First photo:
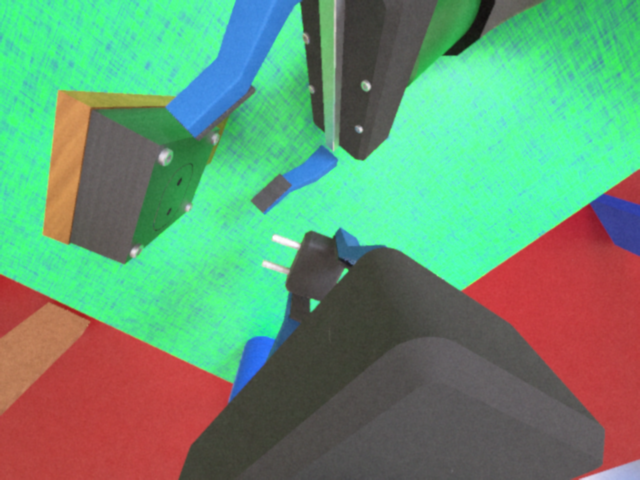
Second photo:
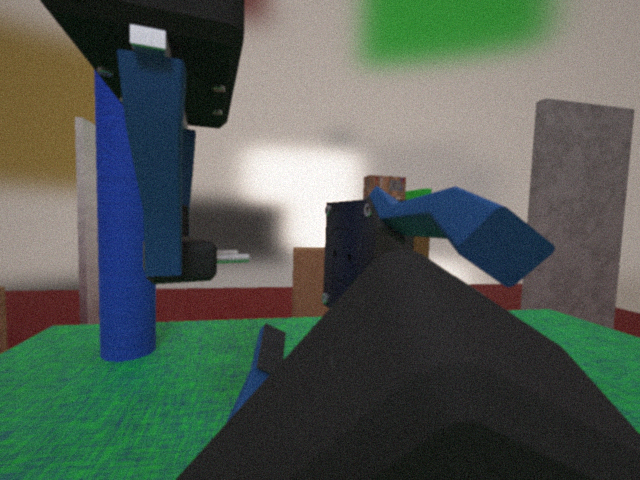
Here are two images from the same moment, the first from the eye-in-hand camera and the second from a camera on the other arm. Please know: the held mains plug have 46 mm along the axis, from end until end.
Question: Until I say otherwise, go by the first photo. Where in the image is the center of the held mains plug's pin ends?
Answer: x=267, y=249

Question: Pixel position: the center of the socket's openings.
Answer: x=174, y=197

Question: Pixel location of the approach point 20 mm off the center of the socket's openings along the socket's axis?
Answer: x=210, y=215

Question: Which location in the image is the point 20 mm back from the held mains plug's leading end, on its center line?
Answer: x=299, y=261

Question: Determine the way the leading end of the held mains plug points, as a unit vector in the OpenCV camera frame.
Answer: [-0.92, -0.34, -0.19]

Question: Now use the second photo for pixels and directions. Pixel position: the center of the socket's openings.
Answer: x=341, y=255

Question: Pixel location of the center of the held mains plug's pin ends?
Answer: x=242, y=255

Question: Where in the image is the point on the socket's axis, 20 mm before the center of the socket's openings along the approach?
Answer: x=309, y=256

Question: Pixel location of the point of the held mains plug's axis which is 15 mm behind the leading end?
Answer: x=213, y=256

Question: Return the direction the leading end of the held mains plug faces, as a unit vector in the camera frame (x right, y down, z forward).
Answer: [0.86, 0.00, 0.52]

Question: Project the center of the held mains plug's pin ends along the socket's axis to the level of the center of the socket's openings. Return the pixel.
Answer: x=338, y=254

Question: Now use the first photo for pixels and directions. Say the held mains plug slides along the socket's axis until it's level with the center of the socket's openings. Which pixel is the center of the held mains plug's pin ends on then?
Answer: x=171, y=204

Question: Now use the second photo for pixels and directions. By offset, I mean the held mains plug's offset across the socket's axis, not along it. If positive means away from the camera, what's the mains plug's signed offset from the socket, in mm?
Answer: +4.2 mm

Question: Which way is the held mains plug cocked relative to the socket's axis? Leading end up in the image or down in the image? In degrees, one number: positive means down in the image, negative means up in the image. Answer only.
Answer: 0

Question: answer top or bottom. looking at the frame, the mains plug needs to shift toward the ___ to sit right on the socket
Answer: bottom

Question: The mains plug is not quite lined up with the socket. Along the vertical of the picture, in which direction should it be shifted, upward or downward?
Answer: Downward

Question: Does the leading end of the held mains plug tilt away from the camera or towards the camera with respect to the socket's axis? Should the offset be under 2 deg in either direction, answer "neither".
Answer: Away
